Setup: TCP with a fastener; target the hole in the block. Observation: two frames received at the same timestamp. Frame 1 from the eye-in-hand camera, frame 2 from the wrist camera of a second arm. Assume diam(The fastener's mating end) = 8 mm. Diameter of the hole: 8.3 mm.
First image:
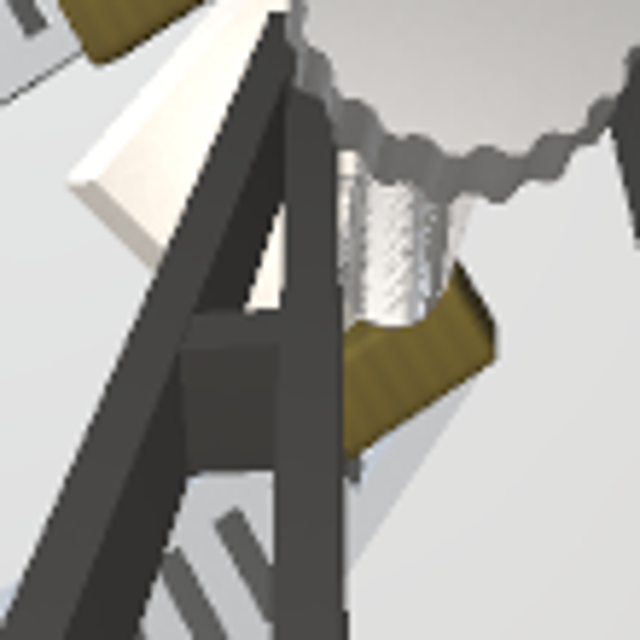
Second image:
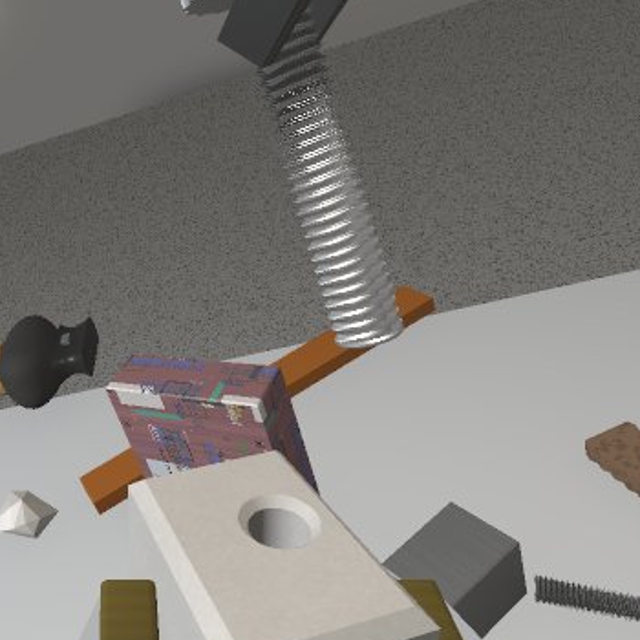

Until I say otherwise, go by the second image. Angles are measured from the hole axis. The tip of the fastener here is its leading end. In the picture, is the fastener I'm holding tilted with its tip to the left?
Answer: No
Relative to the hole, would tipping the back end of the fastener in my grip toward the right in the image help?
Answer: Yes
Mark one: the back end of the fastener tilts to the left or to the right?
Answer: left
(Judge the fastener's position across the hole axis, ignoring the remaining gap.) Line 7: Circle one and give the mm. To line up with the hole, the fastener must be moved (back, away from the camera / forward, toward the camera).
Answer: Back, away from the camera, 1 mm
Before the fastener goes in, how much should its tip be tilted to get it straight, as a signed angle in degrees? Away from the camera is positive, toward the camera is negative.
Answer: +8°
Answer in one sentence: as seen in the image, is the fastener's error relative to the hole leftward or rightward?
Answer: Its error is rightward.
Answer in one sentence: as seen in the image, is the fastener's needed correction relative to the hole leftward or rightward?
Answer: Its needed correction is leftward.
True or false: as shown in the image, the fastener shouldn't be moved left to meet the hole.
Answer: False
